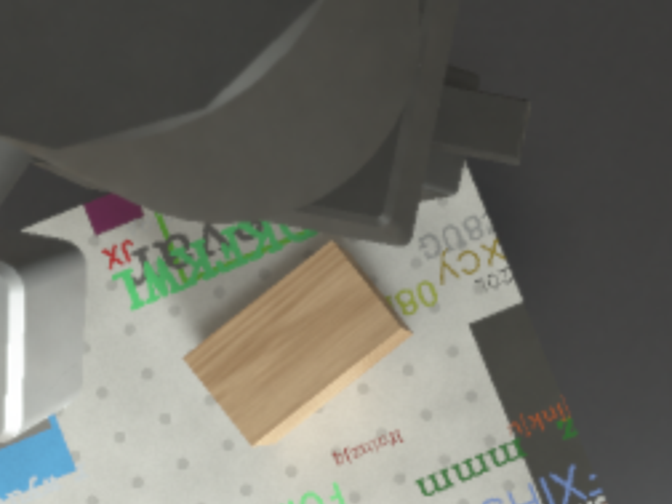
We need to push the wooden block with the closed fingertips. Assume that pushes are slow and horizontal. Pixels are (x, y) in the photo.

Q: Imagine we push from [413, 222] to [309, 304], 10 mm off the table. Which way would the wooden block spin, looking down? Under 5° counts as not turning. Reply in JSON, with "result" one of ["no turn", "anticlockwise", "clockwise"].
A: {"result": "anticlockwise"}
